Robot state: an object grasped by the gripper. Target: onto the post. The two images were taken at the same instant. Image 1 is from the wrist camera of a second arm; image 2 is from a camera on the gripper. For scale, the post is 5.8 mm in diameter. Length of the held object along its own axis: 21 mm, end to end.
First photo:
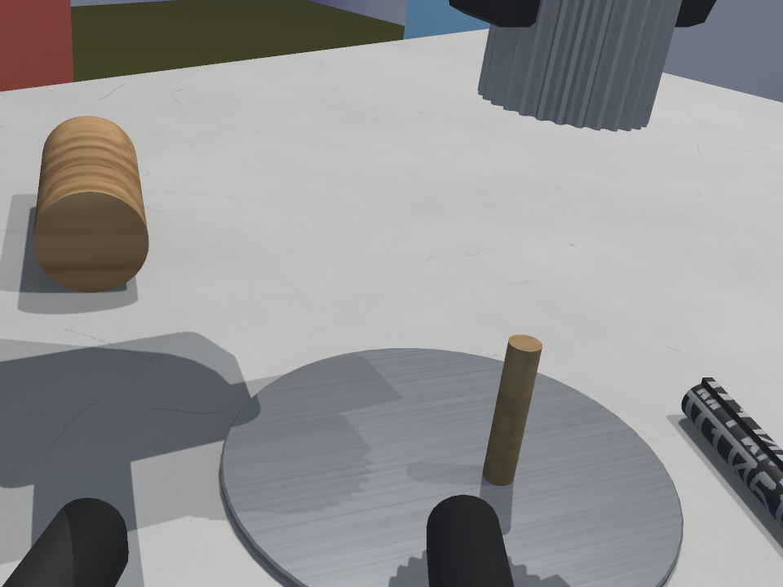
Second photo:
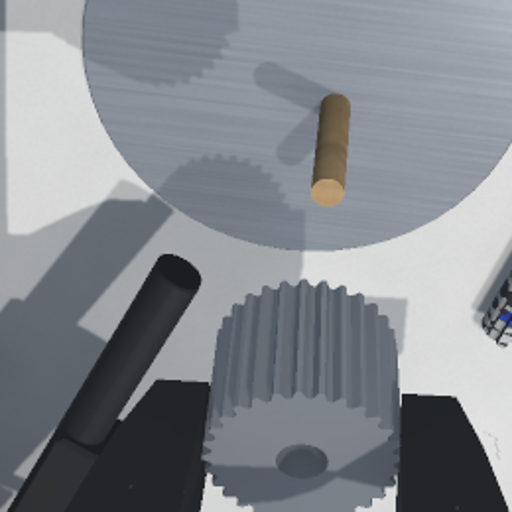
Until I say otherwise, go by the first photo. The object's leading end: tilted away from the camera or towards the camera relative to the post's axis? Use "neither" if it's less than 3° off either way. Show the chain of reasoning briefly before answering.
Leading end at (562, 105)
10 mm back along its center line: (577, 38)
If it were straight, that would be at (575, 38)
The difference has a component of 0.3 px away from the camera
At about 1.16 px/mm, that's 0.3 / 1.16 = 0.3 mm
Its back end leans asin(0.3 / 10) = 2° that way, so its leading end points towards the camera
Final answer: neither
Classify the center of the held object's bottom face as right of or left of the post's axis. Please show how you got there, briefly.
Leading end at (562, 105), post at (525, 342)
Gap along the axis ≈ 40.6 mm
Pushed straight on, it lands at (515, 339)
Its miss has a component of 10.7 px left
Scale that way ≈ 5.95 px/mm
Offset = 10.7 / 5.95 = 1.8 mm
Final answer: left
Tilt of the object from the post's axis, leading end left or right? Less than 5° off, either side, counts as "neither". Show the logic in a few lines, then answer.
Leading end at (562, 105)
10 mm back along its center line: (577, 38)
If it were straight, that would be at (575, 38)
The difference has a component of 2.1 px right
At about 6.92 px/mm, that's 2.1 / 6.92 = 0.3 mm
Its back end leans asin(0.3 / 10) = 2° that way, so its leading end points left
Final answer: neither
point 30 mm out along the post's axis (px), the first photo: (559, 175)
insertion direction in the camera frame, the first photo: [-0.11, 0.89, 0.44]
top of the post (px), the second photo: (327, 192)
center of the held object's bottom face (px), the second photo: (306, 348)
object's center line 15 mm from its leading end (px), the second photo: (303, 426)
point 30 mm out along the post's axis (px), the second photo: (317, 308)
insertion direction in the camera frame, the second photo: [0.09, -0.69, 0.71]
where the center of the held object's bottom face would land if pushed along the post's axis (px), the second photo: (322, 184)
